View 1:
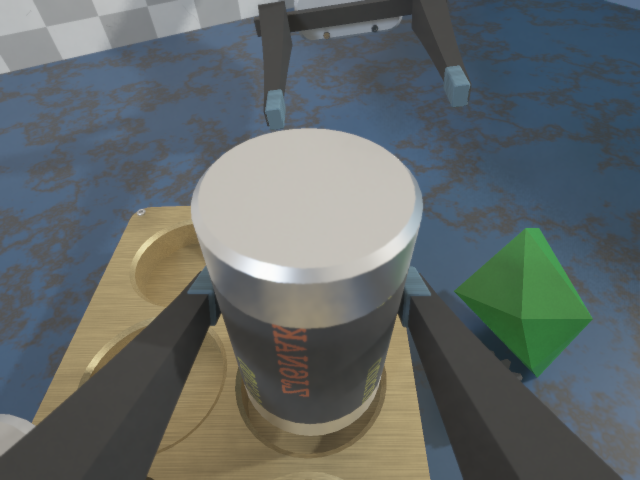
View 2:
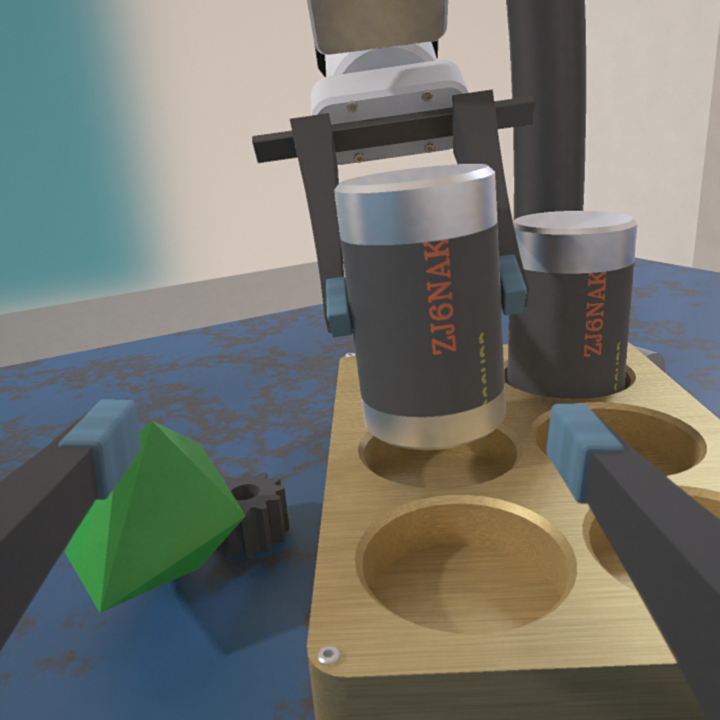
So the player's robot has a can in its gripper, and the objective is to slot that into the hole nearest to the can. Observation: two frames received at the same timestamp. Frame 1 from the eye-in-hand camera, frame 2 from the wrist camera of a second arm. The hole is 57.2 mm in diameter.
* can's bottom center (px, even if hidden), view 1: [312, 365]
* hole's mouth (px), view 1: [310, 375]
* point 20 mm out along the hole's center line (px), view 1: [306, 351]
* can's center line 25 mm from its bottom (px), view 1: [311, 331]
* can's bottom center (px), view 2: [434, 418]
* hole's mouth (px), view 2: [439, 445]
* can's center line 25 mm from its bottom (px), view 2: [428, 355]
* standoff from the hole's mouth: 10.7 mm
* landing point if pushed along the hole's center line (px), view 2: [435, 444]
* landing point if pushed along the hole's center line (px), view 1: [313, 377]
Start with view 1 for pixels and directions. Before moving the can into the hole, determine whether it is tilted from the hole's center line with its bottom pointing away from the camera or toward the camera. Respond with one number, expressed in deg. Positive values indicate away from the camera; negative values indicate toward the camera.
1
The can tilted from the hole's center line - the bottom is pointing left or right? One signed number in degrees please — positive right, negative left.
-3
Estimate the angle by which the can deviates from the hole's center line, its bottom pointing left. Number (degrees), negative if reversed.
3
